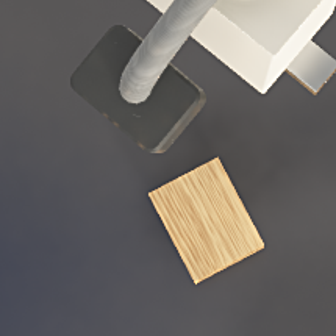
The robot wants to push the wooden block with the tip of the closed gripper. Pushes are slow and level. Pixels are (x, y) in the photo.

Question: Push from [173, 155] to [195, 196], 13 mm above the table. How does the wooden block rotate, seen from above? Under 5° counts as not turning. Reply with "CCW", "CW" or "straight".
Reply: straight
